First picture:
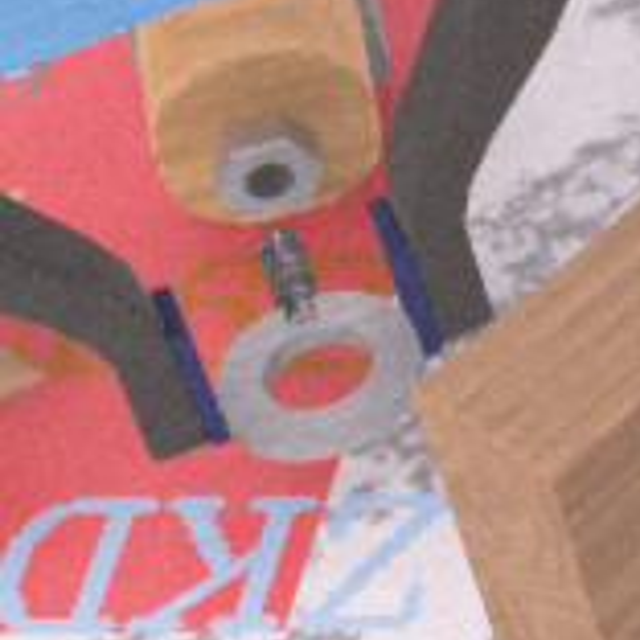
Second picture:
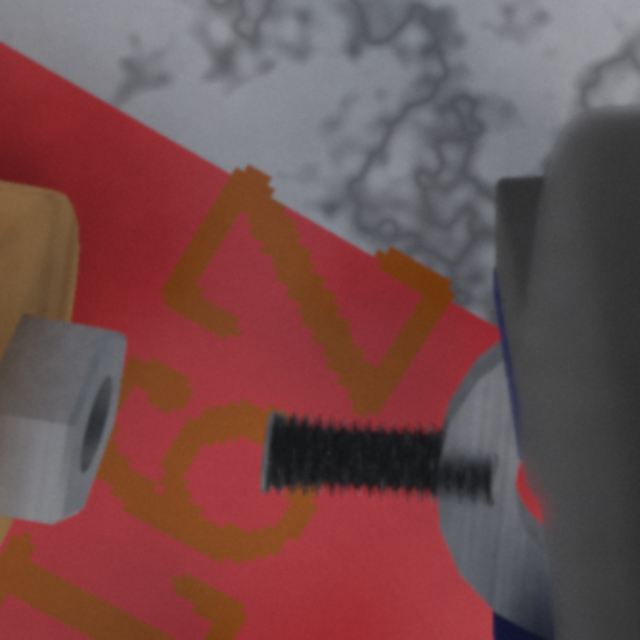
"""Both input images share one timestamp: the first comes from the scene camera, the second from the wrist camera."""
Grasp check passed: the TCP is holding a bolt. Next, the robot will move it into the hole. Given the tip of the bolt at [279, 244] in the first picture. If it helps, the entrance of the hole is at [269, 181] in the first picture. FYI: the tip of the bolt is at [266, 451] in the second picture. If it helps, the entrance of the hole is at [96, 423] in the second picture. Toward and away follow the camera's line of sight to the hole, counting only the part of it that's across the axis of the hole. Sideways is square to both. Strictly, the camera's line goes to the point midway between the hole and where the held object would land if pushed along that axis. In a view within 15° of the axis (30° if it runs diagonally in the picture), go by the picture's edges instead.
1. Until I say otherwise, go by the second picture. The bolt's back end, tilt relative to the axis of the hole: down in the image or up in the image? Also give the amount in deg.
up, 5°
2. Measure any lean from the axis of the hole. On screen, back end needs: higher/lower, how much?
Lower, 5°
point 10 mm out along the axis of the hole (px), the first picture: [278, 240]
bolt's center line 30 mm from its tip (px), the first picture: [336, 427]
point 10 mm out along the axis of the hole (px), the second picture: [254, 450]
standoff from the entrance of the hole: 11 mm
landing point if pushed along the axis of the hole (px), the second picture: [96, 422]
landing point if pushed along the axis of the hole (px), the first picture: [269, 181]
